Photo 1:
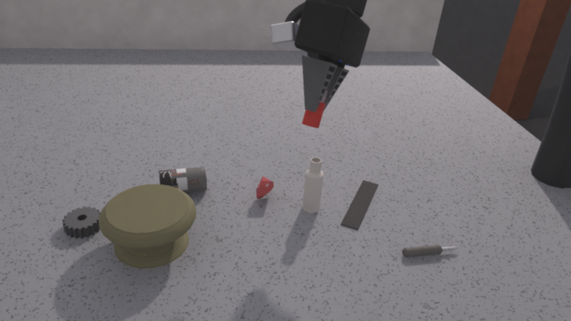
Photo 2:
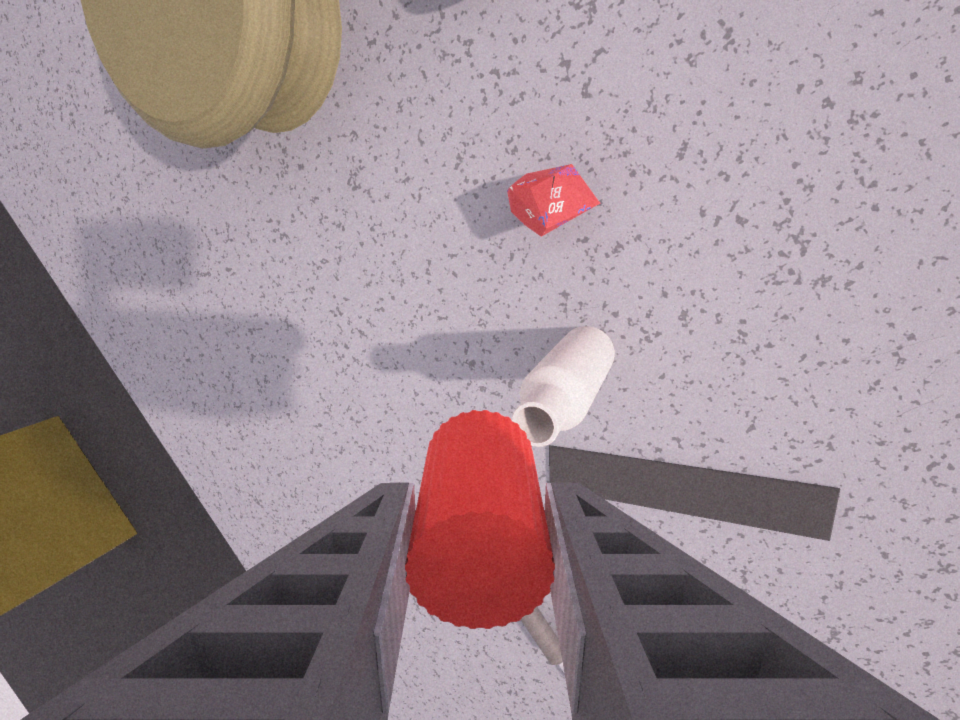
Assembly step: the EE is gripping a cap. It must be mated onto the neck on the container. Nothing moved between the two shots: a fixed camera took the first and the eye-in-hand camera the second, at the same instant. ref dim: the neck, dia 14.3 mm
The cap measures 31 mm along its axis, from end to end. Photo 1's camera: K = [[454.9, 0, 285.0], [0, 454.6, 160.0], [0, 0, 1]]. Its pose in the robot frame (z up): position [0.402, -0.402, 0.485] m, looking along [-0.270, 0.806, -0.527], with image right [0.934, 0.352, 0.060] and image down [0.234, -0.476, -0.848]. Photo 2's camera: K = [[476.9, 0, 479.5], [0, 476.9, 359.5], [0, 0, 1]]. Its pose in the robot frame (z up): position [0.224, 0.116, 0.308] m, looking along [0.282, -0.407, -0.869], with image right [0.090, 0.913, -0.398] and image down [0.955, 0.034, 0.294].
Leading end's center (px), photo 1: [310, 125]
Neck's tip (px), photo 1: [316, 160]
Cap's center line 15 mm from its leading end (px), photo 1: [313, 113]
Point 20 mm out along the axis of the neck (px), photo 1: [317, 146]
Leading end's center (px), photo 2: [479, 457]
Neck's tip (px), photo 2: [534, 425]
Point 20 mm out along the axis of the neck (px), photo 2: [511, 457]
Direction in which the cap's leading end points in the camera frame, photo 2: [0.00, -0.35, 0.94]
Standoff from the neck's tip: 44 mm
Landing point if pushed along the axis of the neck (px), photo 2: [542, 383]
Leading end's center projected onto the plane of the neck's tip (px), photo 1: [307, 156]

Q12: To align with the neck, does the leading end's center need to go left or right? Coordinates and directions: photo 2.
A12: Left

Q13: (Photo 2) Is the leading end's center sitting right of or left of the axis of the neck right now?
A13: Right

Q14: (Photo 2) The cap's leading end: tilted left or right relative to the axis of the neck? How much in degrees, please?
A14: Left, 23°

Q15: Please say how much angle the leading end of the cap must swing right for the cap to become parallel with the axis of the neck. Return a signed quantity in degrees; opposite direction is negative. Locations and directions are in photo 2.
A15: 23

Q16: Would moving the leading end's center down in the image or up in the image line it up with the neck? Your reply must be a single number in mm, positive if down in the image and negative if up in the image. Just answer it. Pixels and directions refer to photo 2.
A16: 13
